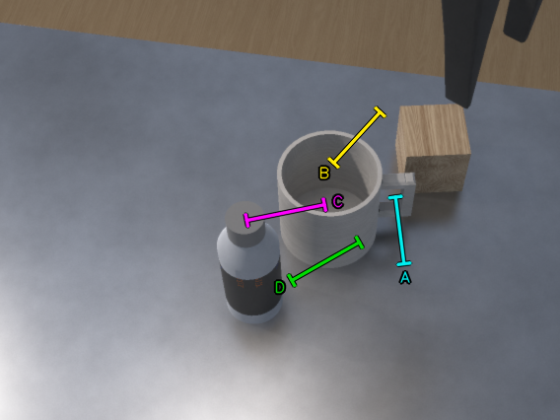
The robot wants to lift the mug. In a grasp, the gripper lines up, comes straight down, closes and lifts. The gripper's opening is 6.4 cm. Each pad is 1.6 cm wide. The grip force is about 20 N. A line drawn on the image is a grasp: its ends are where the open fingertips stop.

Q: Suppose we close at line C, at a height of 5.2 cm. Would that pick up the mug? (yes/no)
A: yes
